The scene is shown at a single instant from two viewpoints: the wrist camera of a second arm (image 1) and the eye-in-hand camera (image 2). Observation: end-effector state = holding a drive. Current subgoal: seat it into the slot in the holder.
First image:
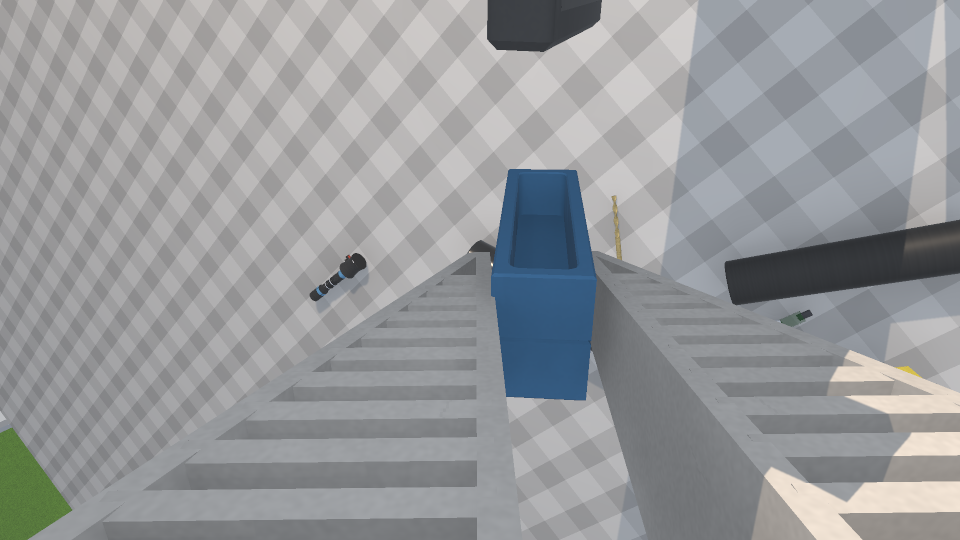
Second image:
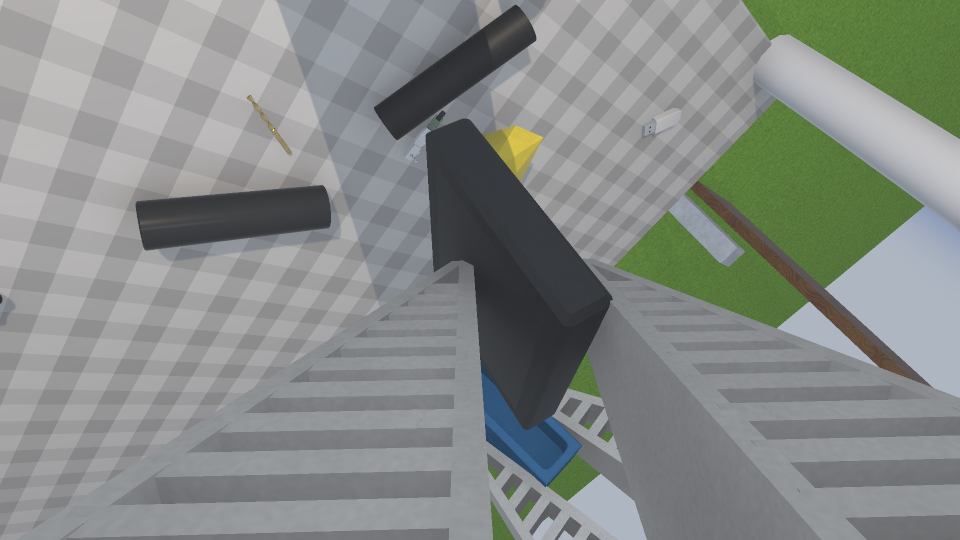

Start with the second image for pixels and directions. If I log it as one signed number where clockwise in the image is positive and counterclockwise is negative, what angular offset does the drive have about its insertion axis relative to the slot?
14°
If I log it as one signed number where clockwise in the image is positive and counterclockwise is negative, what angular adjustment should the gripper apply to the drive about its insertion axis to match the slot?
-14°
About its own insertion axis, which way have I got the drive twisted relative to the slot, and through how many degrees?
Clockwise, through 14 degrees.
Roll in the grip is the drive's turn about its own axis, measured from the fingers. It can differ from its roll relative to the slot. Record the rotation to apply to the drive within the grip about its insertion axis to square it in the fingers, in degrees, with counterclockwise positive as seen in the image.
-30°
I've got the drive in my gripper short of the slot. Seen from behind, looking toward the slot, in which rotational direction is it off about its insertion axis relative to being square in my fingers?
Counter-clockwise
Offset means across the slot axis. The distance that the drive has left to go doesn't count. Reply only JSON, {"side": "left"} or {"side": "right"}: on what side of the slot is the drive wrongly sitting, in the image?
{"side": "left"}
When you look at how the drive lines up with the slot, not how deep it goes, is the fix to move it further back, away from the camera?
No
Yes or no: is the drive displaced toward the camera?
No
